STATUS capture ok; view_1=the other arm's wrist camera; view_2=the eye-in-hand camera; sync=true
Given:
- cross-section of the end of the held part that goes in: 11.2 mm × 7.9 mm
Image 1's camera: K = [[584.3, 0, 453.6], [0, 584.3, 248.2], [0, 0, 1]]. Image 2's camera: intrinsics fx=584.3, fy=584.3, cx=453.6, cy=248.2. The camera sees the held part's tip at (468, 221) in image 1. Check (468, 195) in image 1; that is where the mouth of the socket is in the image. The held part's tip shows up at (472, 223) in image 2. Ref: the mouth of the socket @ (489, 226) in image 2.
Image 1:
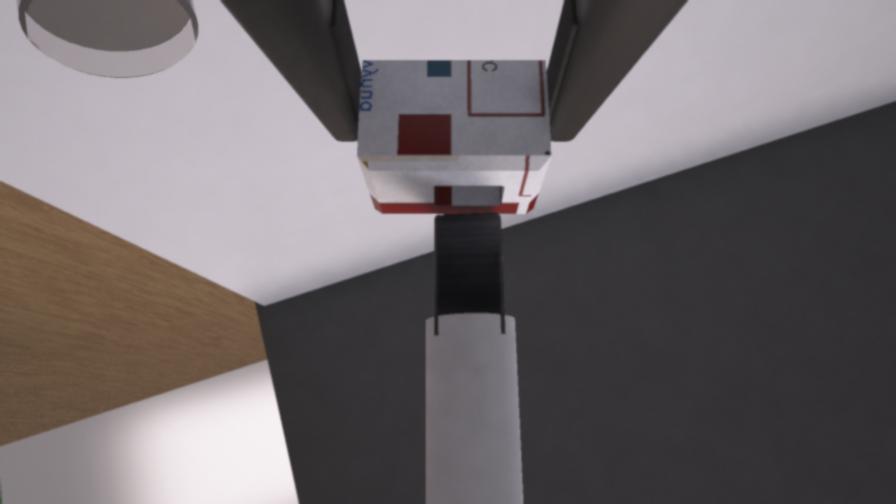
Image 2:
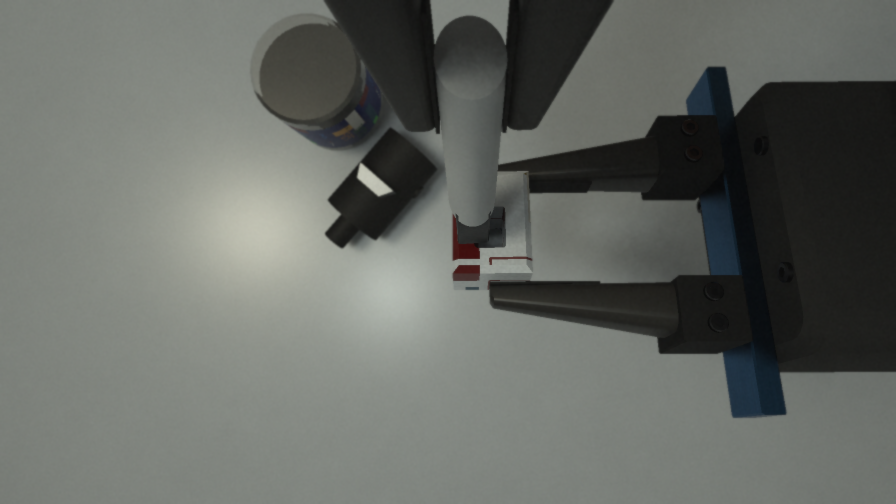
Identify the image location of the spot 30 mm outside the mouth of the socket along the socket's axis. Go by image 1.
(469, 381)
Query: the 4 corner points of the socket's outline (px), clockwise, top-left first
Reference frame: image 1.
(432, 185), (505, 185), (501, 205), (434, 205)
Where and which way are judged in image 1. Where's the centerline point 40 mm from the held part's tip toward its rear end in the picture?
(473, 471)
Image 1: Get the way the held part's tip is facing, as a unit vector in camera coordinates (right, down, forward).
[-0.01, -0.95, 0.31]
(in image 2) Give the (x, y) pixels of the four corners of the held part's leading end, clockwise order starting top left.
(456, 205), (485, 203), (488, 241), (458, 243)
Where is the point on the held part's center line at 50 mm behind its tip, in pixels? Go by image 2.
(471, 123)
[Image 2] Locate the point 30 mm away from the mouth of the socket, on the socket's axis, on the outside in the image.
(494, 176)
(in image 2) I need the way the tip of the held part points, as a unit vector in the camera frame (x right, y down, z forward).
[0.03, 0.31, 0.95]
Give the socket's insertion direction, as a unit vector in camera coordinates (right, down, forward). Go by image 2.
[0.02, 0.32, 0.95]
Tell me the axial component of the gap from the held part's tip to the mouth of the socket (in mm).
2.7 mm
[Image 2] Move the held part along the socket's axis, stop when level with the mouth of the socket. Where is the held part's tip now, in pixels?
(471, 227)
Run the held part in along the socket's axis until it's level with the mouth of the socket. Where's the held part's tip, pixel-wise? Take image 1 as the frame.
(467, 206)
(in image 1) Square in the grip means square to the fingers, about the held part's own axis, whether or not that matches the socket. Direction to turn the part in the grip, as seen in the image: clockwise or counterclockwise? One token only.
clockwise
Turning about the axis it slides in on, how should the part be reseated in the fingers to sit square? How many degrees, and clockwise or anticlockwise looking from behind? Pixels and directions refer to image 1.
3 degrees clockwise
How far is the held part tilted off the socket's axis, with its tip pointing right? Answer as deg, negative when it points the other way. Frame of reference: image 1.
-1
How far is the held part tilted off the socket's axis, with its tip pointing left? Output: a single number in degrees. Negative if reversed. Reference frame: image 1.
1
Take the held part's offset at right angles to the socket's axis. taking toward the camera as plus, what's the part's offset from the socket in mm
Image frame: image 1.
-4.7 mm
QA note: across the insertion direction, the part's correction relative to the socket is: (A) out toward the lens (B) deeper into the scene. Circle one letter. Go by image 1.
A
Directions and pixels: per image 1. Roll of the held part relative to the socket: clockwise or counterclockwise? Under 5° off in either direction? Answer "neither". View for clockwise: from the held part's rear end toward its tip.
neither
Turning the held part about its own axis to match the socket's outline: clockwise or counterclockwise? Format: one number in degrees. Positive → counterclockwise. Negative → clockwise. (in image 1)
-3
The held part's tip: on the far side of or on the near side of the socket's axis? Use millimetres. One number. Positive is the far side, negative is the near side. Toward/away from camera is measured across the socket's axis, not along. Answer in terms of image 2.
-0.3
